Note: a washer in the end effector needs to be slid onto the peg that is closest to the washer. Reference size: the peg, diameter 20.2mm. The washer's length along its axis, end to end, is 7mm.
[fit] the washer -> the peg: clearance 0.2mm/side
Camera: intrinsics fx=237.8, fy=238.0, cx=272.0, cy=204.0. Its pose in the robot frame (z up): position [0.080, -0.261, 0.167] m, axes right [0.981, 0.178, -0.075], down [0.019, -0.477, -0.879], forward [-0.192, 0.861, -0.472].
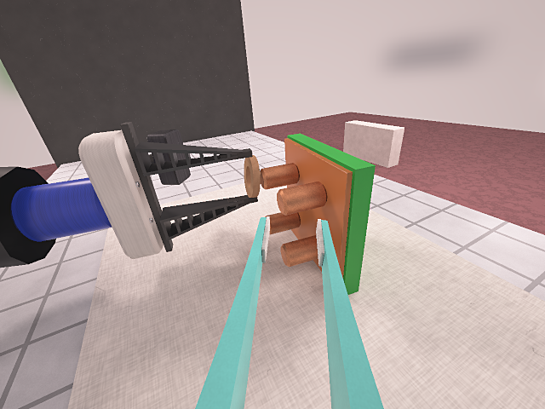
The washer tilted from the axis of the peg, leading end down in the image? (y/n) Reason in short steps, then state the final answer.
Leading end at x=254, y=176
10 mm back along its center line: x=244, y=177
If it were straight, that would be at x=244, y=178
The difference has a component of 1.3 px up in the image
At about 1.03 px/mm, that's 1.3 / 1.03 = 1.3 mm
Its tail end leans asin(1.3 / 10) = 7° that way, so its leading end points down in the image
=> Yes
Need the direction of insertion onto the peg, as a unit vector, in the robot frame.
[0.88, 0.48, 0.00]
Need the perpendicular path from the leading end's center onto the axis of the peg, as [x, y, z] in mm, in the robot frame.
[6.9, -12.7, 1.4]
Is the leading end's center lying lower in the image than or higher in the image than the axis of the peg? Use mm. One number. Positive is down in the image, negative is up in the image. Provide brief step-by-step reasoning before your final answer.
Leading end at x=254, y=176, peg at x=261, y=179
Gap along the axis ≈ 3.0 mm
Pushed straight on, it lands at x=257, y=175
Its miss has a component of 4.3 px up in the image
Scale that way ≈ 1.05 px/mm
Offset = 4.3 / 1.05 = 4.1 mm
=> -4.1
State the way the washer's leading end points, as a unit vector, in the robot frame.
[0.87, 0.48, -0.14]
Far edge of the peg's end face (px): x=259, y=179
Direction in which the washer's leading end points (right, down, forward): [0.95, -0.09, 0.31]
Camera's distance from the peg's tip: 22.4 cm
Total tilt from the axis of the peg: 8 degrees
